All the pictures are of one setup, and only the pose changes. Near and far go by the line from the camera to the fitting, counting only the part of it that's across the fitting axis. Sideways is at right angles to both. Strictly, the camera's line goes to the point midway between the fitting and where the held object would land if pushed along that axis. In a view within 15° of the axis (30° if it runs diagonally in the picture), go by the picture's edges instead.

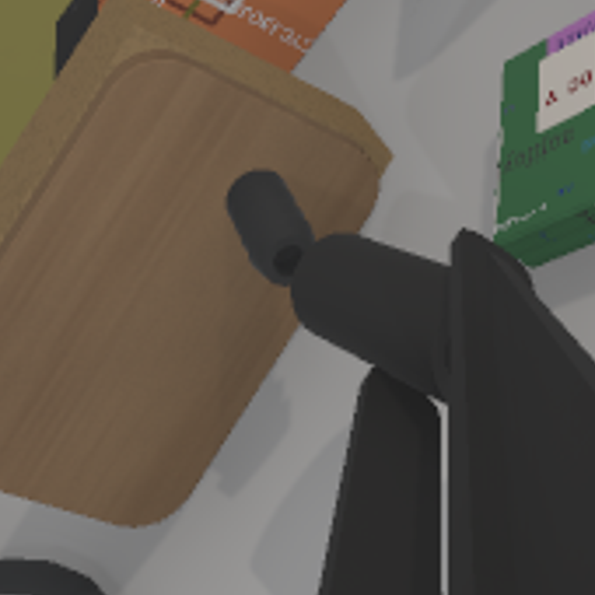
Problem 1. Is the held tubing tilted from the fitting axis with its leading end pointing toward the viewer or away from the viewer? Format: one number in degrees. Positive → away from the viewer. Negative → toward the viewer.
+13
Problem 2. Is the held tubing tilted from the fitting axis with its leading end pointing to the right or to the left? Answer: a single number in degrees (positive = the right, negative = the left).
-16
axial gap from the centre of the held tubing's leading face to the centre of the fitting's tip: 15.8 mm

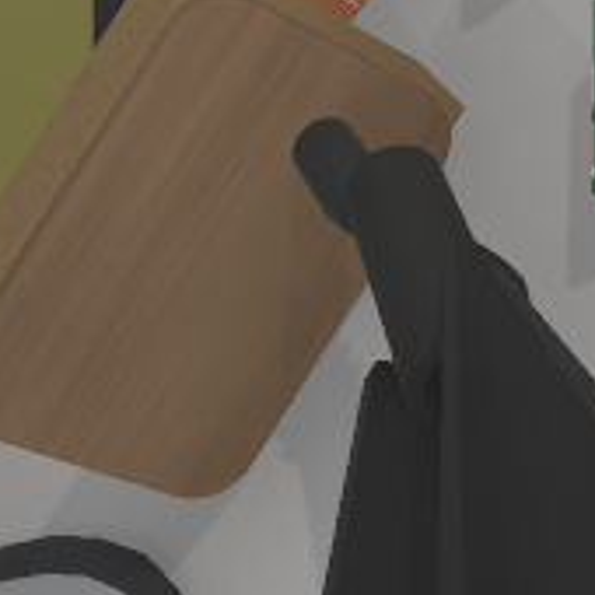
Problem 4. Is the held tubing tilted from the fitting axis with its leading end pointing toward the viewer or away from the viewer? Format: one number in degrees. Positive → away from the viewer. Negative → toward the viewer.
-2
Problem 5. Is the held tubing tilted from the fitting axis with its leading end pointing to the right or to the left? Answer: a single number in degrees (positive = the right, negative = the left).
+9
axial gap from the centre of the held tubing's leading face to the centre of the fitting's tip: 1.4 mm

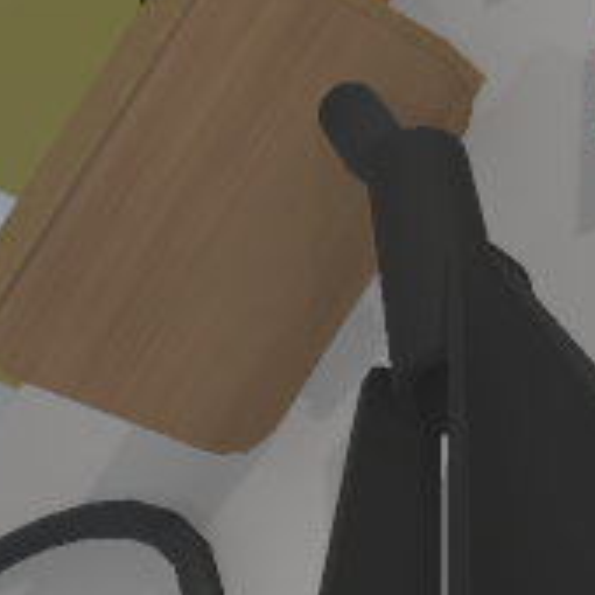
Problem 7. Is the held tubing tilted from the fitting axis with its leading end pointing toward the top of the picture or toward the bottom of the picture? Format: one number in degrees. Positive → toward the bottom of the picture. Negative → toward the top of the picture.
-14
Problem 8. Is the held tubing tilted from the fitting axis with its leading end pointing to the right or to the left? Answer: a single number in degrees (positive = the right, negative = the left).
+11
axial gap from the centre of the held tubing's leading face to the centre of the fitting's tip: 9.7 mm

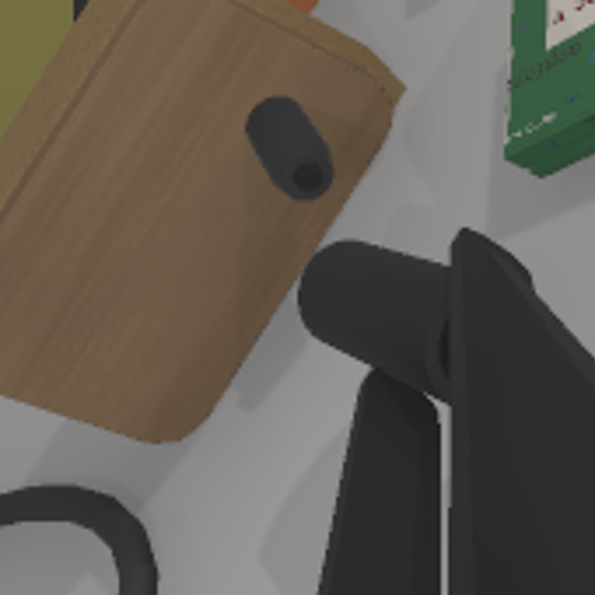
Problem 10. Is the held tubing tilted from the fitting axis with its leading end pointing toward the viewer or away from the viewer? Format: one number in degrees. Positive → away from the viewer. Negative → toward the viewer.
+16
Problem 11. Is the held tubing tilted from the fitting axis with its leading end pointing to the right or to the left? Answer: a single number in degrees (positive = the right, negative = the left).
-15
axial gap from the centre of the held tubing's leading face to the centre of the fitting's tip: 25.7 mm
